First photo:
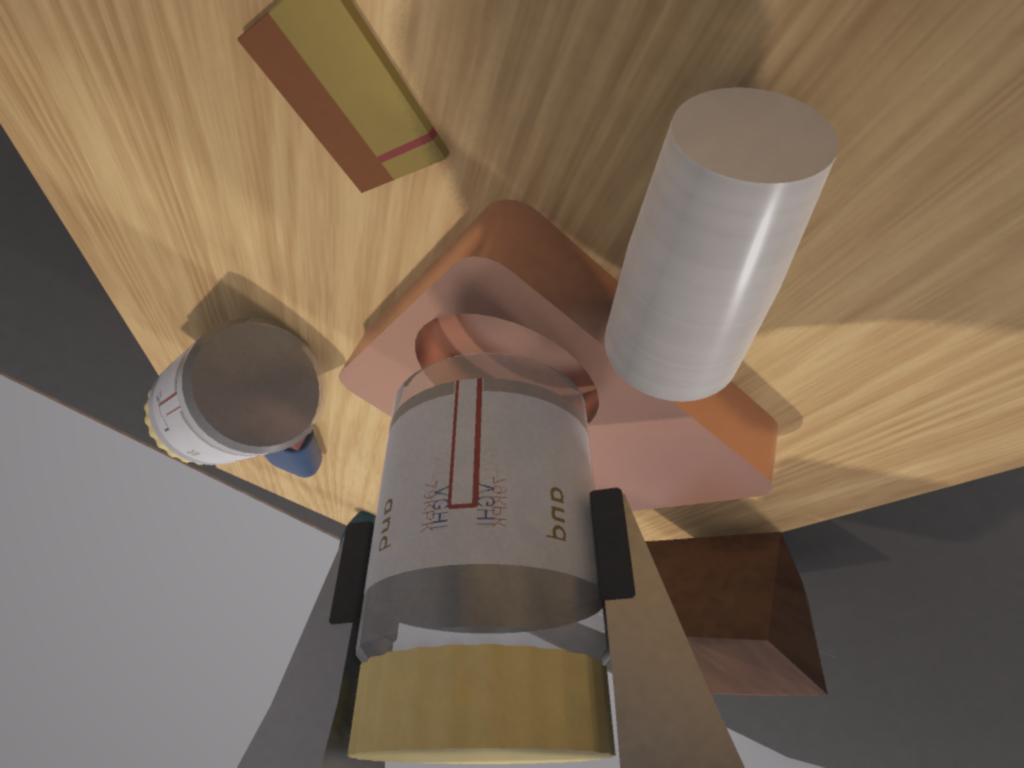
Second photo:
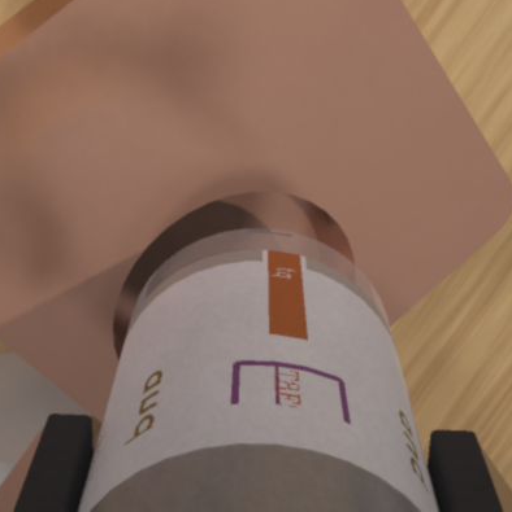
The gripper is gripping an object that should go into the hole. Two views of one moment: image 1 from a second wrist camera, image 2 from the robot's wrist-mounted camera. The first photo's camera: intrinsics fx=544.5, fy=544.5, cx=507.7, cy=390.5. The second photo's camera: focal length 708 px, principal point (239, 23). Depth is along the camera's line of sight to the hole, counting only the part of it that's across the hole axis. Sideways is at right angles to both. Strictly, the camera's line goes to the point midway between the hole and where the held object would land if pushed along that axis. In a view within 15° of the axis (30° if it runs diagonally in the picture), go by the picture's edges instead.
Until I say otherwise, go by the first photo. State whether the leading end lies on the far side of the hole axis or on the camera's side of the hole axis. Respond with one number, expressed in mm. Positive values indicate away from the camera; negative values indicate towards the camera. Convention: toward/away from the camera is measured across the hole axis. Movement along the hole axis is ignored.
0.3

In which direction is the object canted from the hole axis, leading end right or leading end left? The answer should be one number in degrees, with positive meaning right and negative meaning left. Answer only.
-18

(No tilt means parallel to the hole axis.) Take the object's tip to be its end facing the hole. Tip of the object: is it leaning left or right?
Left.

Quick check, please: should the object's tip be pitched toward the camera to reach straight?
Yes

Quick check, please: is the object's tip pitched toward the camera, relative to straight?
No

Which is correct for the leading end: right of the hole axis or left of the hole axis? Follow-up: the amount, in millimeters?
left, 0.4 mm
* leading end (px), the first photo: (490, 408)
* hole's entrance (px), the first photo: (504, 381)
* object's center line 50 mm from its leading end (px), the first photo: (484, 647)
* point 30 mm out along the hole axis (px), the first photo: (454, 496)
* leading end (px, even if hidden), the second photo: (259, 336)
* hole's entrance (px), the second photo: (241, 307)
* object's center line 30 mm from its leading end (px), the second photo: (258, 497)
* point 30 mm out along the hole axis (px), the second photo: (311, 443)
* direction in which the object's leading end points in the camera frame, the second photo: [0.03, -0.25, 0.97]
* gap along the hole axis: 7.9 mm
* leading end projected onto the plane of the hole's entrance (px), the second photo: (243, 306)
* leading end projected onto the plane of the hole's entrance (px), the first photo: (502, 381)
